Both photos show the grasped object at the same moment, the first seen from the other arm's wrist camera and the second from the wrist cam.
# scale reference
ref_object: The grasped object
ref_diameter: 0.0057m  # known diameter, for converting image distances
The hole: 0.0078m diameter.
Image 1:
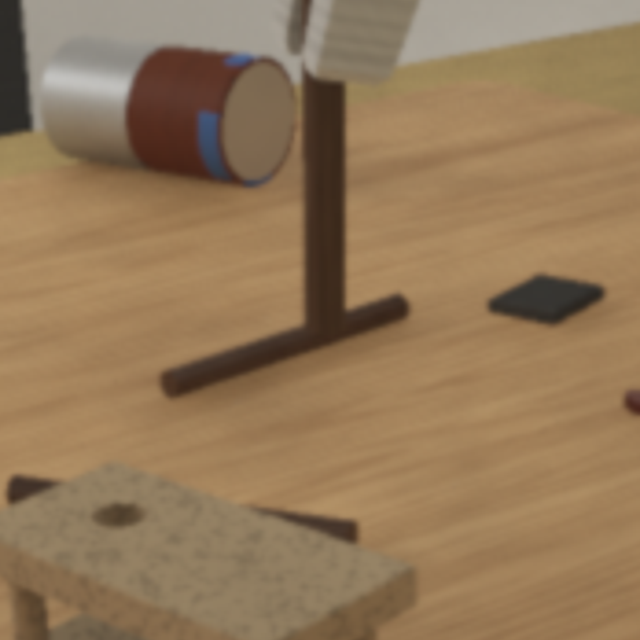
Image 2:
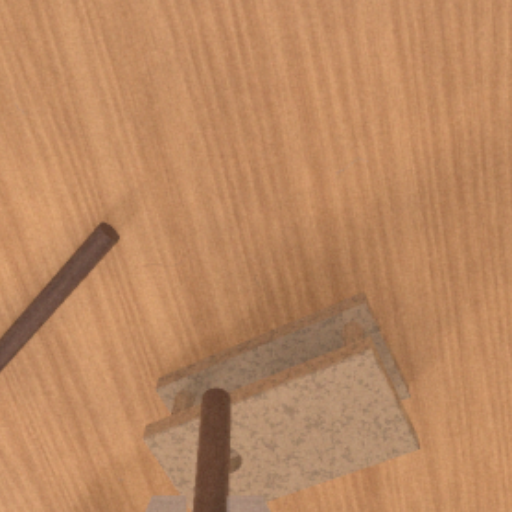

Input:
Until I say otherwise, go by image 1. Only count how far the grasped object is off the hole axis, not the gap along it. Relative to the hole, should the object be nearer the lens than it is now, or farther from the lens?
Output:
Nearer
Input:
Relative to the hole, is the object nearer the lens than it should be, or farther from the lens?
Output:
Farther
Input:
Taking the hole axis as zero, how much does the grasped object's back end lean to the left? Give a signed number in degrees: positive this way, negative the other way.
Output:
-1
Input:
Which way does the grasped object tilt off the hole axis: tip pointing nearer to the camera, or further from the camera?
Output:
further
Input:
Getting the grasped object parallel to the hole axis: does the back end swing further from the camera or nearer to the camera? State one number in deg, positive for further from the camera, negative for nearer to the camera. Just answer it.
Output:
3
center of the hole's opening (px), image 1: [119, 515]
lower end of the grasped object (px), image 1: [325, 327]
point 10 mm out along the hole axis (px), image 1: [114, 447]
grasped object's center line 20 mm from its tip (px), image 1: [324, 185]
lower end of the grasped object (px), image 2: [216, 400]
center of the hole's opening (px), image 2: [225, 460]
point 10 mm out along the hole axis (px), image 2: [221, 487]
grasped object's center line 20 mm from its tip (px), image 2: [213, 464]
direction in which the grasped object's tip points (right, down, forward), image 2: [0.05, -0.56, 0.83]
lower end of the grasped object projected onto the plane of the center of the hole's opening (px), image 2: [225, 343]
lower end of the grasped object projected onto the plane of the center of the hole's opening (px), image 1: [329, 476]
